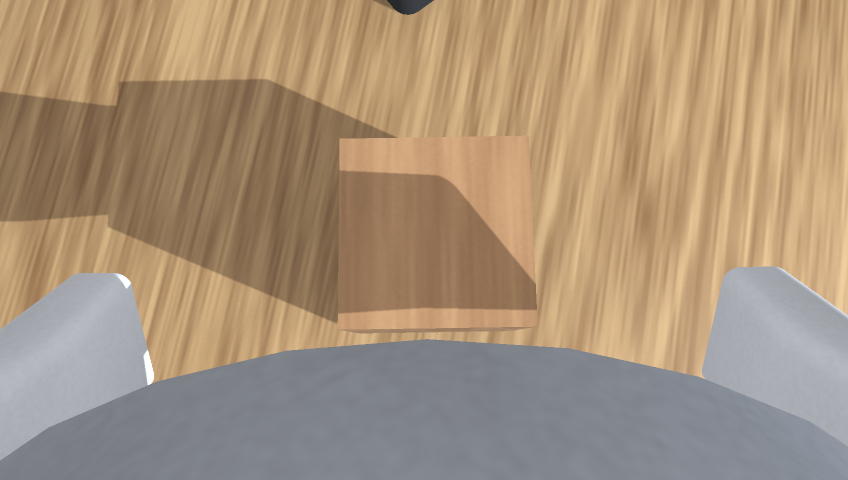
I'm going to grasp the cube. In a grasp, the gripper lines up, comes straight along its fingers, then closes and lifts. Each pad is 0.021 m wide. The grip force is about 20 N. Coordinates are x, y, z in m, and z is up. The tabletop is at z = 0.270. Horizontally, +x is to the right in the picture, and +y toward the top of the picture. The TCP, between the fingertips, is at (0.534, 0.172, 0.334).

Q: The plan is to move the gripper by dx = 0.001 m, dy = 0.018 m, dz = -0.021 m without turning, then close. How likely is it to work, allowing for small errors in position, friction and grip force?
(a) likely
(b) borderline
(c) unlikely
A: b

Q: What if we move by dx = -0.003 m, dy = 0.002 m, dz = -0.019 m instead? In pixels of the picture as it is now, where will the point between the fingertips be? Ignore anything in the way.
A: (410, 320)

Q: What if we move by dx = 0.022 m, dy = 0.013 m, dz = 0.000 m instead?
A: (560, 249)
